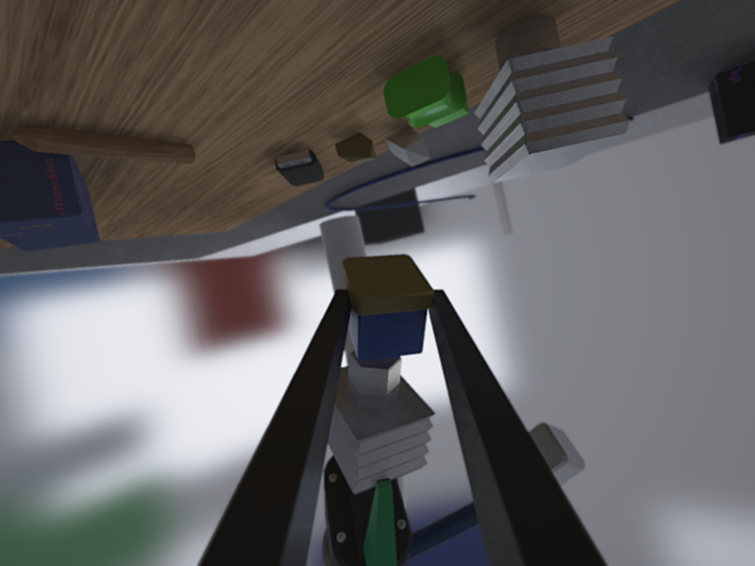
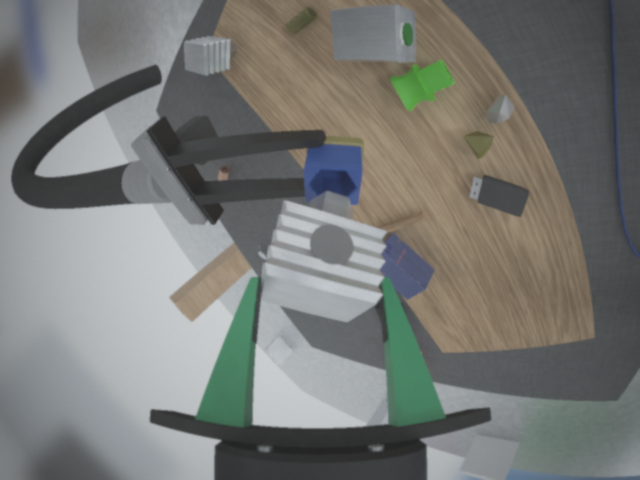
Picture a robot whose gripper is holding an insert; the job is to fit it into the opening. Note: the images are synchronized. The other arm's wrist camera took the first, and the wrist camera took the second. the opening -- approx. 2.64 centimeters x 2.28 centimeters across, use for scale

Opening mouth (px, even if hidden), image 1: (382, 334)
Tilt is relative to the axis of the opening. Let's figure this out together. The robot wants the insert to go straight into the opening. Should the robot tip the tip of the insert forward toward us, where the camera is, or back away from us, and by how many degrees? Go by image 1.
Forward toward us, 5.9 degrees.
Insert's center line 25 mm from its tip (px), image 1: (372, 400)
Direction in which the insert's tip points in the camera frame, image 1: [0.07, -0.91, -0.40]
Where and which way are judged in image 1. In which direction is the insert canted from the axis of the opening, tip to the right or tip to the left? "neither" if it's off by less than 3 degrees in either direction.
neither
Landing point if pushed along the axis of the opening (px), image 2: (333, 189)
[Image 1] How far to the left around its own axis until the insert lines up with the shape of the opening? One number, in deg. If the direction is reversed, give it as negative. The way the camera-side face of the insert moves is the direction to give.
+14.3
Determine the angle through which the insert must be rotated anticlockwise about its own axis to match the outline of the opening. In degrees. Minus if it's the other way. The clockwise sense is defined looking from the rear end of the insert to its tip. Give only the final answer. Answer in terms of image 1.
+14.3
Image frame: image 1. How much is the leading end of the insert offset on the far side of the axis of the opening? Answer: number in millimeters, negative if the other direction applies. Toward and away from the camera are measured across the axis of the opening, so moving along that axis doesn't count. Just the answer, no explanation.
+0.2
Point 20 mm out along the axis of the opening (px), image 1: (380, 369)
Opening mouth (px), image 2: (332, 186)
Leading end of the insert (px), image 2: (332, 205)
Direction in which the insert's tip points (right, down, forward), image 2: [0.18, -0.83, 0.52]
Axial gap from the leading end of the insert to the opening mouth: 11.9 mm
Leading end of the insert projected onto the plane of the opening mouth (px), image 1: (376, 333)
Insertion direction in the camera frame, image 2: [0.09, -0.81, 0.57]
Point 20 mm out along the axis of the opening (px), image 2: (330, 214)
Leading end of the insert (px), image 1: (375, 355)
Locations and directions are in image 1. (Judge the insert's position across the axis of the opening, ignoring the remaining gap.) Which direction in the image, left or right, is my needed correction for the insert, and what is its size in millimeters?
Right, 2.4 mm
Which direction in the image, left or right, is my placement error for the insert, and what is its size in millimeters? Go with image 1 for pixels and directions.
Left, 2.4 mm
